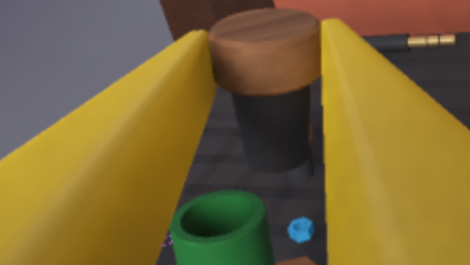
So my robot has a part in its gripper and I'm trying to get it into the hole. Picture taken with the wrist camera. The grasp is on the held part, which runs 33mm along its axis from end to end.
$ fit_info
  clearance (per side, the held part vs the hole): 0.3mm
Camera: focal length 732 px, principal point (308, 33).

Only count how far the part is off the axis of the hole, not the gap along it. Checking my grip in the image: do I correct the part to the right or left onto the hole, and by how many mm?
Left, 16.4 mm

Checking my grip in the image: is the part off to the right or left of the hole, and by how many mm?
Right, 16.4 mm

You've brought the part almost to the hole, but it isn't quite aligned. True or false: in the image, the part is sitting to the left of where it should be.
False

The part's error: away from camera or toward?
Toward the camera.

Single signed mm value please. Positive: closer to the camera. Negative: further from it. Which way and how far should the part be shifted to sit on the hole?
-4.8

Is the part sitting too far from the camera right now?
No

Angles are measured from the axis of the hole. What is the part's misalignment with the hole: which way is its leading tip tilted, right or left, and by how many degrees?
Left, 3 degrees

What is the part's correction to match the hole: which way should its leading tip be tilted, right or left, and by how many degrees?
Right, 3 degrees
